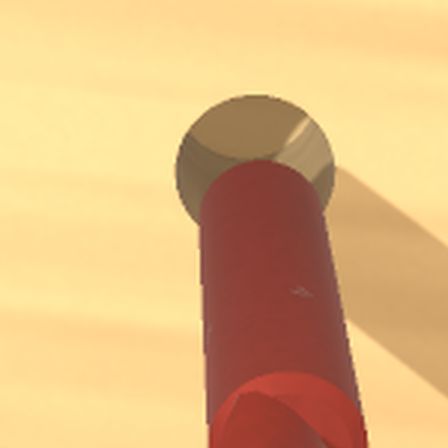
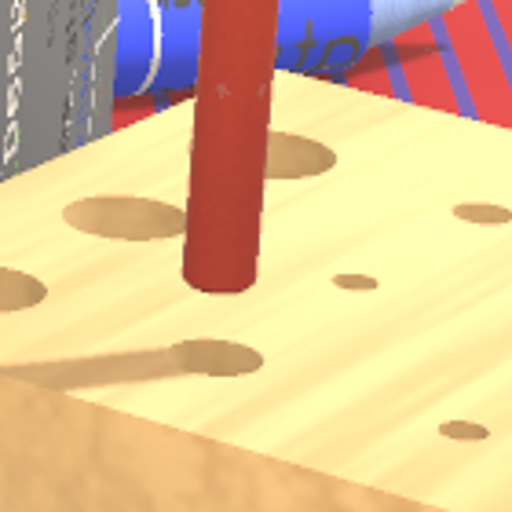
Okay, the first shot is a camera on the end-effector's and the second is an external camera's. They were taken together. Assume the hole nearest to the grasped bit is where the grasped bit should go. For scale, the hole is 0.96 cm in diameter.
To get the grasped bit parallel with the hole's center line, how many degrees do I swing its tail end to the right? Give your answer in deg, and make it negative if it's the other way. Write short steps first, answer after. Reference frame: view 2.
Leading end at (218, 284)
20 mm back along its center line: (234, 84)
If it were straight, that would be at (234, 84)
The difference has a component of 0.0 px to the left
At about 10.7 px/mm, that's 0.0 / 10.7 = 0.0 mm
Its tail end leans asin(0.0 / 20) = 0° that way
So: 0
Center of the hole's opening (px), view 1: (255, 172)
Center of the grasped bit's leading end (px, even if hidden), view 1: (260, 216)
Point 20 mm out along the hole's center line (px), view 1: (269, 295)
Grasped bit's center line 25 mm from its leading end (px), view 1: (282, 396)
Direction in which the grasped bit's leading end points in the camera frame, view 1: [0.01, -0.11, 0.99]
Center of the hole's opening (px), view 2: (214, 357)
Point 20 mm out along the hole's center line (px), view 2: (230, 160)
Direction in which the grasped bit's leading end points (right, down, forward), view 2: [-0.08, 0.94, 0.34]
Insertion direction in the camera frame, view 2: [-0.08, 0.94, 0.34]
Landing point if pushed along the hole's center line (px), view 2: (212, 357)
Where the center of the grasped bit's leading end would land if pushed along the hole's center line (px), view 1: (255, 174)
